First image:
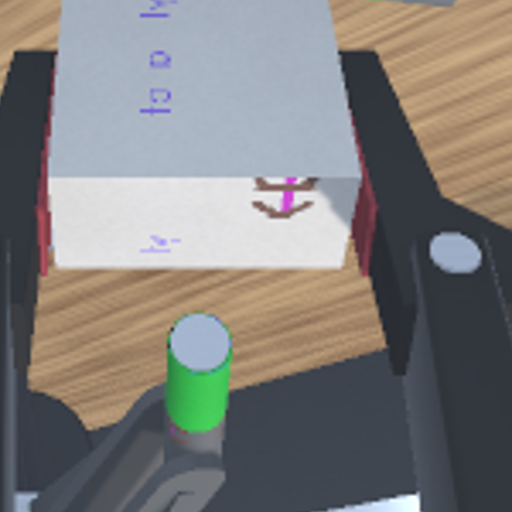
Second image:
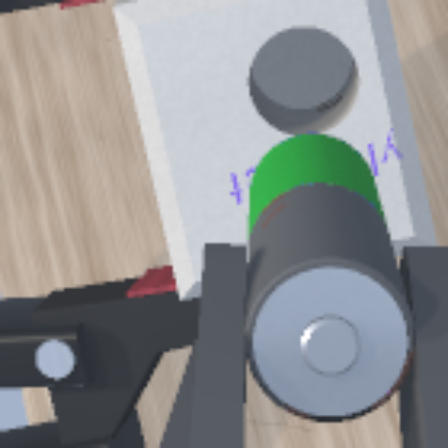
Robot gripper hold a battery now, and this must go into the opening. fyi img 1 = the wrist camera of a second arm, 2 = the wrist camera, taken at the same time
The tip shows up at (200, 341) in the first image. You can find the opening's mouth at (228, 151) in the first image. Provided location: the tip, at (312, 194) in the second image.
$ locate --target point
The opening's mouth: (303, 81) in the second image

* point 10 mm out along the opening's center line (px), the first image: (224, 196)
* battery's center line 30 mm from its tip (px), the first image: (194, 426)
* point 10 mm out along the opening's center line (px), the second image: (305, 96)
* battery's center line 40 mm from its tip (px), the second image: (328, 325)
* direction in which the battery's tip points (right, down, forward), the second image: [0.03, -0.19, 0.98]
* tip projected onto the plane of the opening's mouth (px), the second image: (301, 101)
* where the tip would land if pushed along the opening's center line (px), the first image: (213, 155)

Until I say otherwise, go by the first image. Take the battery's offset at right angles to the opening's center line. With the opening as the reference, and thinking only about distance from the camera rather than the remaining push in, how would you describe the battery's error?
Closer to the camera than the target

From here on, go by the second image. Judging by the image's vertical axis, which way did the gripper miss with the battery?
Down

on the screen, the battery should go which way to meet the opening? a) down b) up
b
